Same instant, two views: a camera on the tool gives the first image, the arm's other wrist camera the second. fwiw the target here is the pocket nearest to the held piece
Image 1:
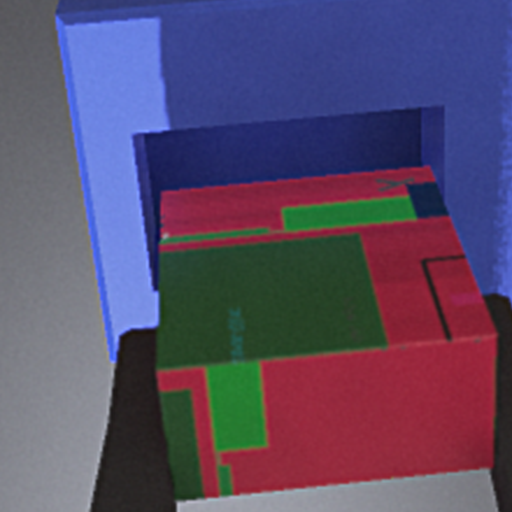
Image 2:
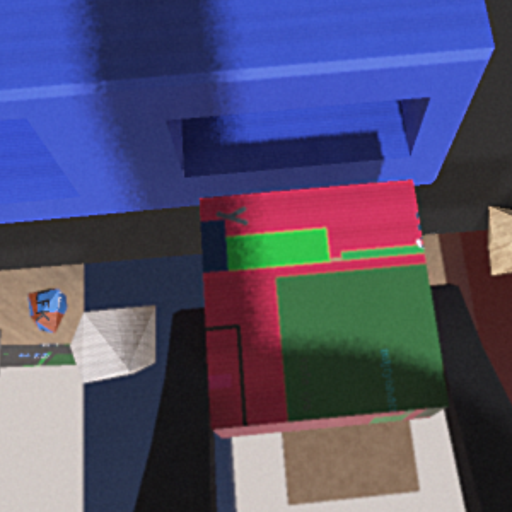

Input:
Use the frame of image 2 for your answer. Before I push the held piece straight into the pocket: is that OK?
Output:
Yes. It's lined up and straight, so slide it straight in.
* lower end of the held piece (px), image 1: (300, 237)
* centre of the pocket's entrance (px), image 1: (294, 201)
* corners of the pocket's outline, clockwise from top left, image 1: (131, 133), (443, 105), (444, 264), (152, 292)
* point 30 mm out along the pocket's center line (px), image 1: (323, 381)
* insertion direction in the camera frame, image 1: [-0.07, -0.42, 0.90]
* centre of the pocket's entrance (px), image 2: (298, 140)
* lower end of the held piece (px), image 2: (305, 205)
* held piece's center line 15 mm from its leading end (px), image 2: (317, 319)
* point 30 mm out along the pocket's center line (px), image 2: (323, 367)
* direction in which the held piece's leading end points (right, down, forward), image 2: [-0.09, -0.91, 0.40]
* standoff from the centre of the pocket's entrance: 9 mm
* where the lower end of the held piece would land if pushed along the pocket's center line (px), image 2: (298, 143)
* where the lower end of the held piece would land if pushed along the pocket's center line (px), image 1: (292, 192)
